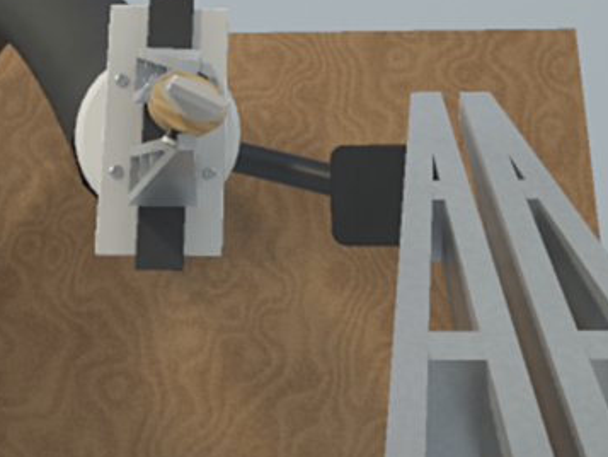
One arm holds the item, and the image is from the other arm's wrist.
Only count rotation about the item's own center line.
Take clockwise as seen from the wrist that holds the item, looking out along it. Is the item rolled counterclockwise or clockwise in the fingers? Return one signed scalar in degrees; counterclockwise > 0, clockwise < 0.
23

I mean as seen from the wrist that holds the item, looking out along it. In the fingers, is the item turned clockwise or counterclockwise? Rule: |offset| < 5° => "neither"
Counterclockwise

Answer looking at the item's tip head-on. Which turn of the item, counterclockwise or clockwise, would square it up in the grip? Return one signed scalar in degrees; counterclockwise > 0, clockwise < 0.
23

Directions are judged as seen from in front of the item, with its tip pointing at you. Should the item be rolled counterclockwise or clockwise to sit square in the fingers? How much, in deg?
Counterclockwise, 23°
